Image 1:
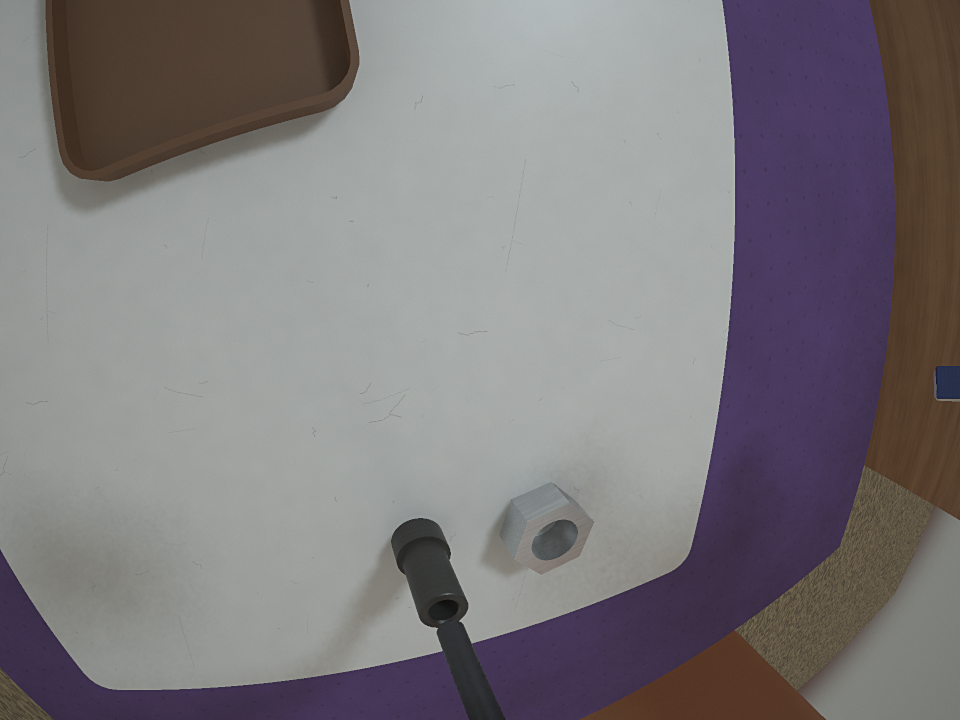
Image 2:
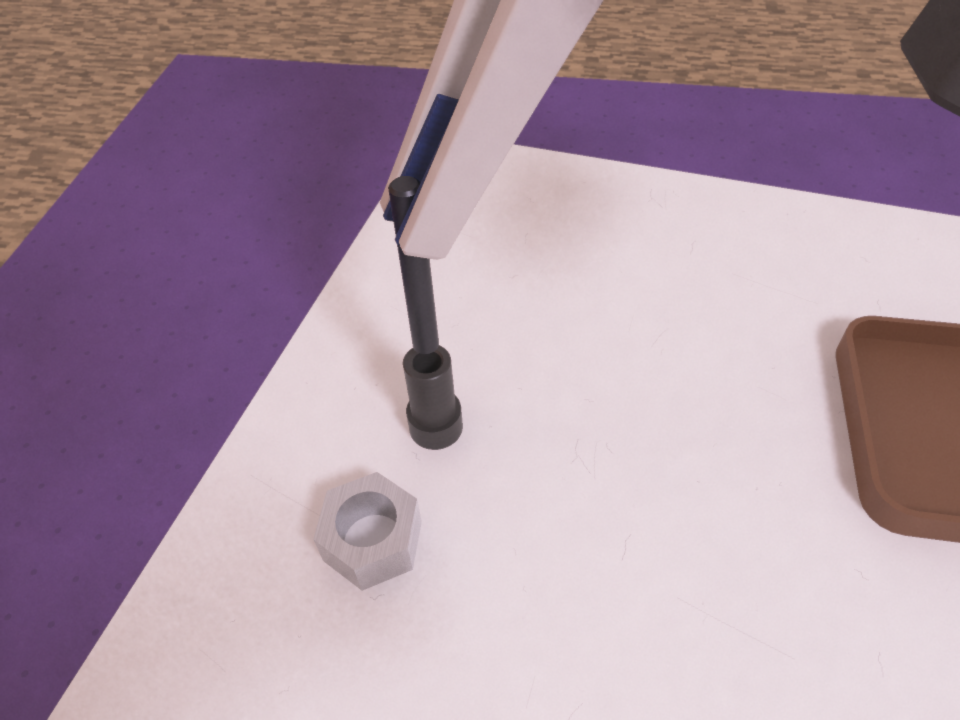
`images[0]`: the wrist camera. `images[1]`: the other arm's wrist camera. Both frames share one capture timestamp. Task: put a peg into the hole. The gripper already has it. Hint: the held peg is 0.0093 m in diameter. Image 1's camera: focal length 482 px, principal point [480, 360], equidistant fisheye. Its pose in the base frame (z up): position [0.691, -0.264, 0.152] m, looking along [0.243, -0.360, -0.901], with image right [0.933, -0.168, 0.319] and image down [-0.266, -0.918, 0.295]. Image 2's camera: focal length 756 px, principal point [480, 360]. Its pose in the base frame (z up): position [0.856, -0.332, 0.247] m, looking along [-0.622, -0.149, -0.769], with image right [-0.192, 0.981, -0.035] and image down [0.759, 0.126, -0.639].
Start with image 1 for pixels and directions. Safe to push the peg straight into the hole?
Yes. It's lined up and straight, so slide it straight in.
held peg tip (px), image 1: [449, 627]
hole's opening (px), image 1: [444, 611]
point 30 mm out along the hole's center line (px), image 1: [471, 680]
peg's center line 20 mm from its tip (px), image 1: [468, 674]
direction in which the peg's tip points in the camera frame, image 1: [-0.32, -0.29, 0.90]
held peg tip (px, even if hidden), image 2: [426, 345]
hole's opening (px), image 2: [426, 360]
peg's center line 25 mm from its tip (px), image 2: [419, 294]
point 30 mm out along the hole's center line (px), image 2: [418, 301]
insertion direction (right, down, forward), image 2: [0.04, 0.64, 0.77]
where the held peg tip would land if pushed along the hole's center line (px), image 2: [428, 360]
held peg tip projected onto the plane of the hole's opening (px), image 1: [443, 611]
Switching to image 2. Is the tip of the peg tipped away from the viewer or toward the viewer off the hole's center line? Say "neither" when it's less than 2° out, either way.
neither
